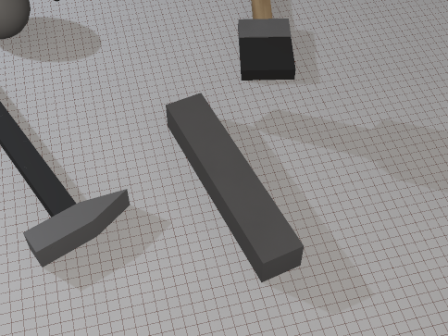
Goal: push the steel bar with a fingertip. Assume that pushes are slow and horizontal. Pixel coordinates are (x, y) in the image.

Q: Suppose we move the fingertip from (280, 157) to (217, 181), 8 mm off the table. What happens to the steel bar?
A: It slides, and turns counterclockwise by about 20° (seen from above).
